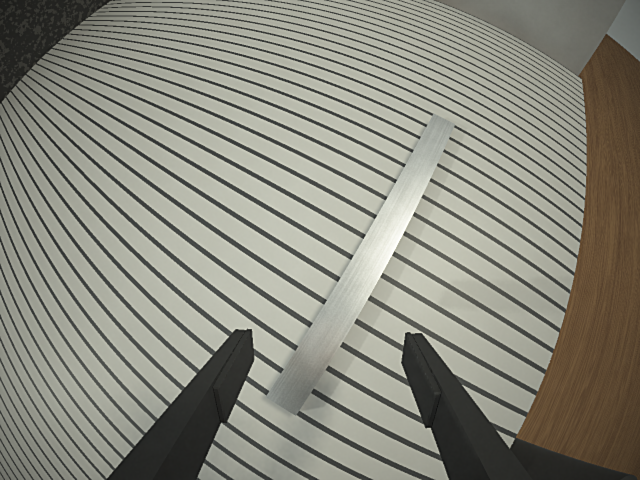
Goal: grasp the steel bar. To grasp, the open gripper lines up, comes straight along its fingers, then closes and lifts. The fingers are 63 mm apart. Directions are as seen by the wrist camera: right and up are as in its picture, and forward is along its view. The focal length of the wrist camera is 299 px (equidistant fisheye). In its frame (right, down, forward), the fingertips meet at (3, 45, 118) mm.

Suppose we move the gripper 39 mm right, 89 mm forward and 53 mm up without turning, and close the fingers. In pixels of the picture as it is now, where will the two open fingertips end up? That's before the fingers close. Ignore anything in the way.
(335, 227) and (422, 229)

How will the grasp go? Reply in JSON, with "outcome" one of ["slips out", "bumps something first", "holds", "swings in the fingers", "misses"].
{"outcome": "slips out"}
